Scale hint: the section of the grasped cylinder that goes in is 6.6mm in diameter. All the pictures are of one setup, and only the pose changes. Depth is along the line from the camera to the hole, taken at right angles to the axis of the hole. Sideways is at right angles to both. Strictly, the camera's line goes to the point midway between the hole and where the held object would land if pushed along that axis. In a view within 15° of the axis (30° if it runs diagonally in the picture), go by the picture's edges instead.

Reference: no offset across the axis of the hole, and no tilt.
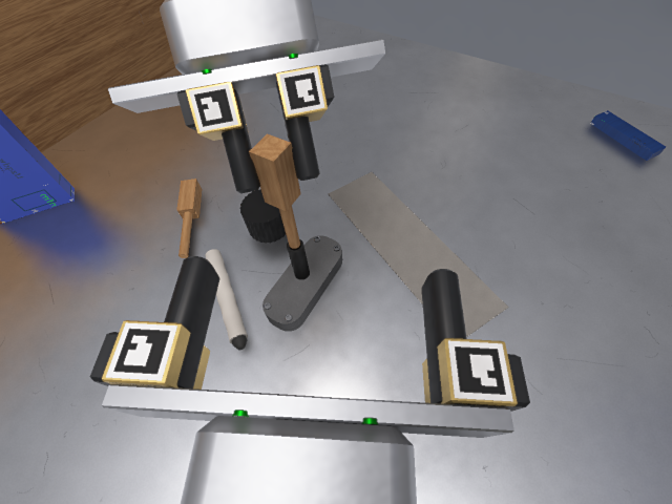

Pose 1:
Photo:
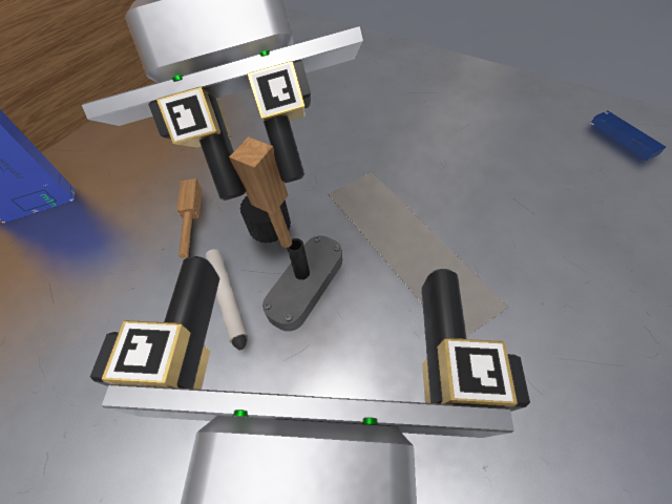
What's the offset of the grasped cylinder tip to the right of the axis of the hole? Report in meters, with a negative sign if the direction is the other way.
-0.004
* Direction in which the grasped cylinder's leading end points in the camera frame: [0.09, 0.50, 0.86]

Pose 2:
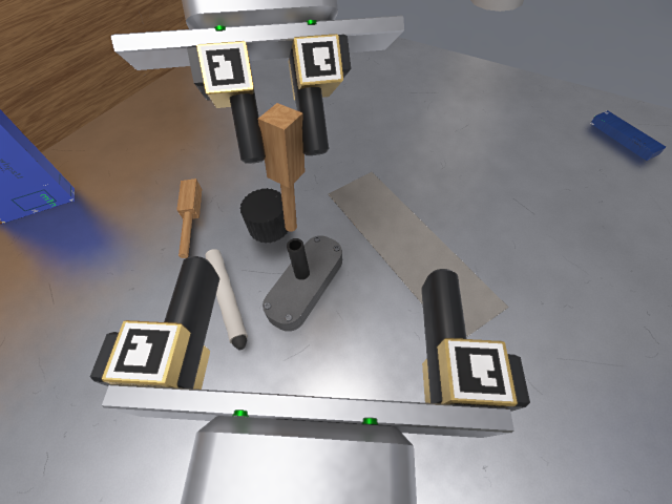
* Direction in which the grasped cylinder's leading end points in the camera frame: [-0.04, 0.58, 0.82]

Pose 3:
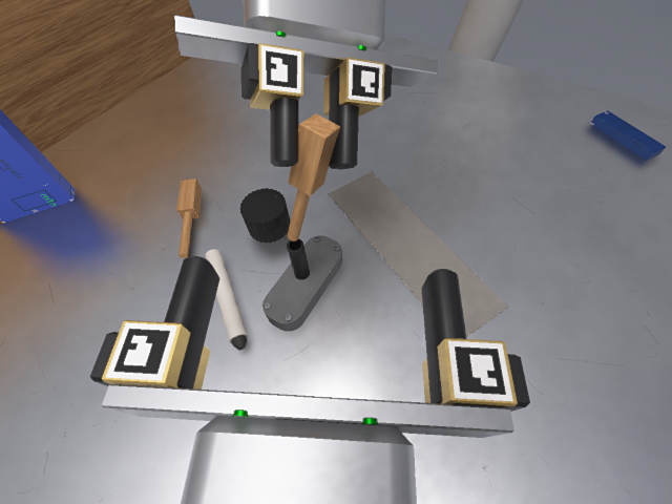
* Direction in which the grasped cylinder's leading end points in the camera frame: [-0.24, 0.63, 0.74]

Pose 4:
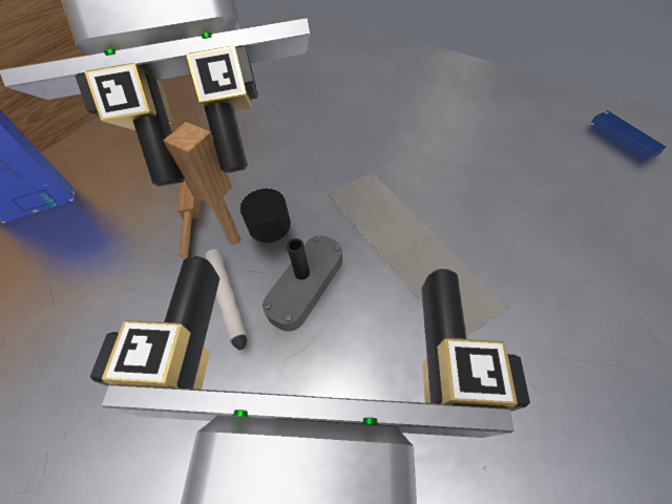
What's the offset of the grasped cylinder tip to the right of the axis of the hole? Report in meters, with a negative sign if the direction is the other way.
-0.031
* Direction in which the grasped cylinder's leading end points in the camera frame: [0.02, 0.54, 0.84]

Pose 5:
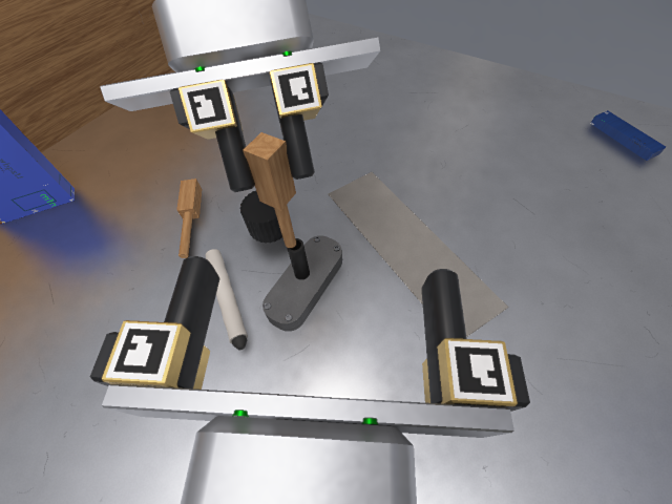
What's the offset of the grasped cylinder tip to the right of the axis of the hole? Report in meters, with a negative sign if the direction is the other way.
-0.002
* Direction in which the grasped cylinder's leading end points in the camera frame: [0.05, 0.56, 0.83]

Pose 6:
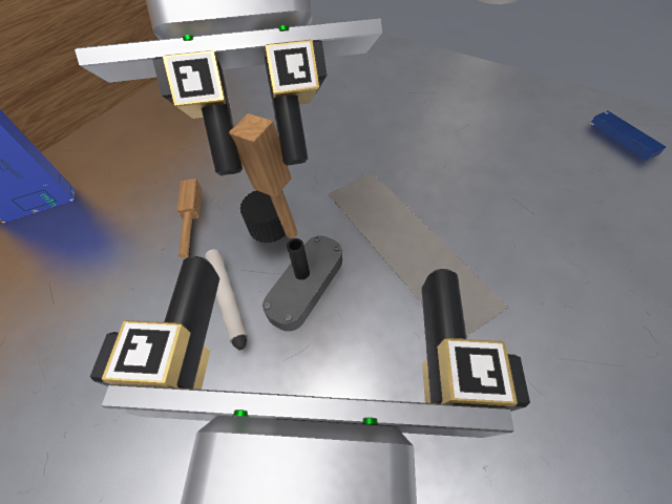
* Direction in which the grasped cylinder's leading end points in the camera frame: [0.13, 0.54, 0.83]
